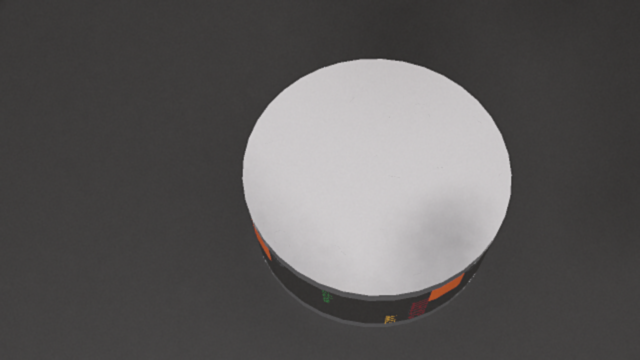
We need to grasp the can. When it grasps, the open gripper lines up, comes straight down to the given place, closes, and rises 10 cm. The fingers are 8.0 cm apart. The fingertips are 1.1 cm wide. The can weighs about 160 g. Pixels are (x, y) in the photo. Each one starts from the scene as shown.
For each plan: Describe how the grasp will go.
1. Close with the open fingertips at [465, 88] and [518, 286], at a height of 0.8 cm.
It slips out as the fingers close.
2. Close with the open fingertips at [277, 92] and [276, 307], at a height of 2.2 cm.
It slips out as the fingers close.
